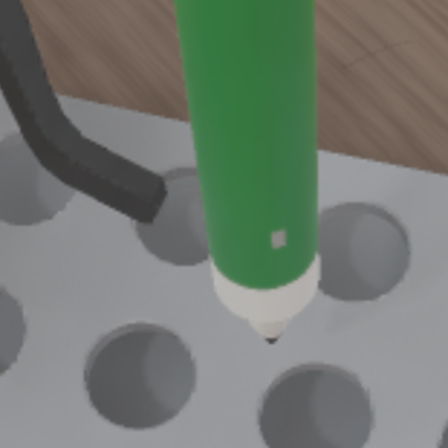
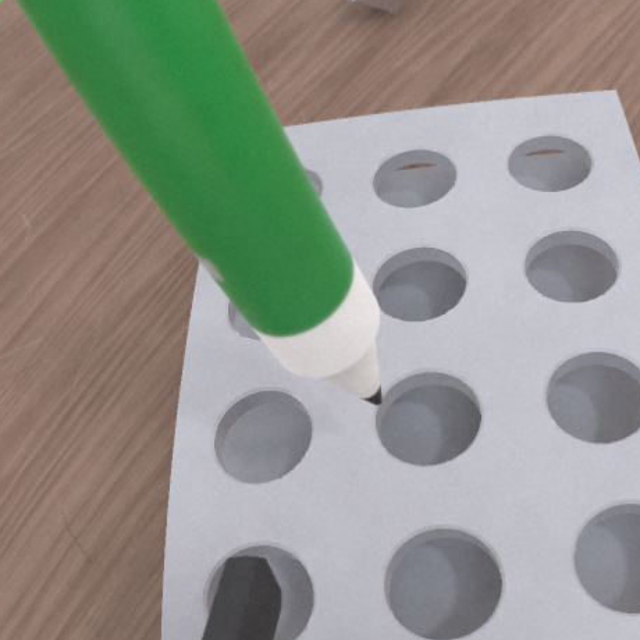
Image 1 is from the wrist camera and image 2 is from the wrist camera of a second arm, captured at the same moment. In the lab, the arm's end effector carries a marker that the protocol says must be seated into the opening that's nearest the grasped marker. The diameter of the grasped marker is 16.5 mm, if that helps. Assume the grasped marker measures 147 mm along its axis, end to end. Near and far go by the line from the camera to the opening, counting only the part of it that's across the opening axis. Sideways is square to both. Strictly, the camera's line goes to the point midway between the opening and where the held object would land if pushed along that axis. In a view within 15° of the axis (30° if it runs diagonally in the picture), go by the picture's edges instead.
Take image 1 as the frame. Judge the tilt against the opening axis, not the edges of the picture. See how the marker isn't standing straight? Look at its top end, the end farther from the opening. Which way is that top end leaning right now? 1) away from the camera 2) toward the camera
1
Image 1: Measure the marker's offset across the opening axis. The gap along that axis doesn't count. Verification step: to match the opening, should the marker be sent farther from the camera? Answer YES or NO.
NO
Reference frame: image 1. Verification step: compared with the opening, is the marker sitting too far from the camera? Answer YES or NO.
YES
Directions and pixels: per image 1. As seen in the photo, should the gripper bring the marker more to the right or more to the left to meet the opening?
It should bring it more to the right.
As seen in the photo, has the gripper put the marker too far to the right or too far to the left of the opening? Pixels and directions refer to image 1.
It has put it too far to the left.
